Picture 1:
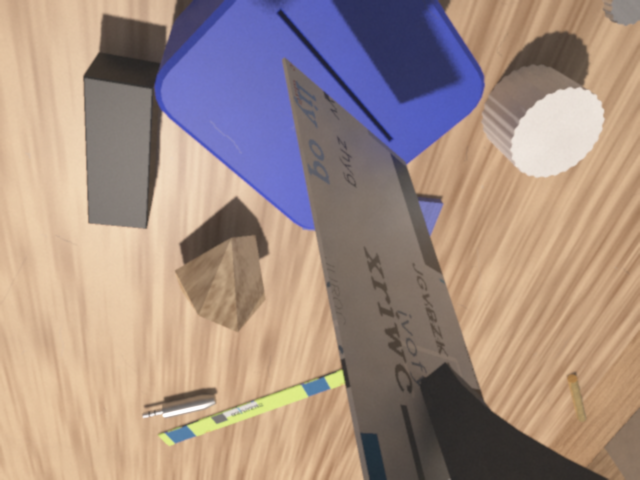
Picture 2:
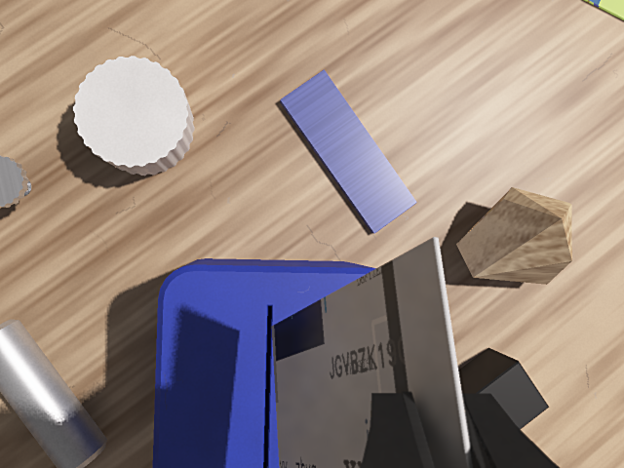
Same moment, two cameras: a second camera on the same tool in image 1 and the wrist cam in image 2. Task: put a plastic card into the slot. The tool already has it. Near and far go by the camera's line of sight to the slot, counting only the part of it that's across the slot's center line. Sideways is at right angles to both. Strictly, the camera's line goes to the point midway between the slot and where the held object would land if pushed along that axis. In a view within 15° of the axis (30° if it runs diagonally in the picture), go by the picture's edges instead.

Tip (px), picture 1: (352, 117)
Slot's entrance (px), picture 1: (340, 81)
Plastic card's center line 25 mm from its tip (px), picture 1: (374, 195)
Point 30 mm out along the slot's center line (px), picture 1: (363, 121)
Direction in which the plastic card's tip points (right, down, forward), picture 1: [-0.17, -0.85, 0.50]
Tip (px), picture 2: (278, 425)
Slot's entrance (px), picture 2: (267, 390)
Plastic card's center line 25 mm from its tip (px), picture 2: (310, 424)
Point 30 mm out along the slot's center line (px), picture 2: (273, 420)
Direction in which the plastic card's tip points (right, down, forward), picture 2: [-0.35, 0.32, 0.88]
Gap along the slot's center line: 28.3 mm
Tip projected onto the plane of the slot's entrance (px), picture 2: (272, 396)
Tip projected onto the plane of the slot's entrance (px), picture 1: (332, 80)
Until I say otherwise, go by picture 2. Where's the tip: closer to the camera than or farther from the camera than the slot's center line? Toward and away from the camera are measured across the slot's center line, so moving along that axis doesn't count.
Farther
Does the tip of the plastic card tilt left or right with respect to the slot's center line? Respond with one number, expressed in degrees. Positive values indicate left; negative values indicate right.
17.2
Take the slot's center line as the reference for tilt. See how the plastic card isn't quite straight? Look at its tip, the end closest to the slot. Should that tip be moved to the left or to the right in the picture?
Right
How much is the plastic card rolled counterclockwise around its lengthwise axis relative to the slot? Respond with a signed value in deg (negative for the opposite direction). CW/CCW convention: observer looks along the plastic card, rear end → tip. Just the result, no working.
1.5
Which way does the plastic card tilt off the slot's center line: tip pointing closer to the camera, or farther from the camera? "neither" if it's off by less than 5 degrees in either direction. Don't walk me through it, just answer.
Farther
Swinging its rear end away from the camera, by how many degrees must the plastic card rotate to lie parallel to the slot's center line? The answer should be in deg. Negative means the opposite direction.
14.8
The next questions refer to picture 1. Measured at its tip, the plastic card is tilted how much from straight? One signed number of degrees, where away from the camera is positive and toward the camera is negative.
-20.3°
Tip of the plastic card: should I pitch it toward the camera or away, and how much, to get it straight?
Away, 20.3°
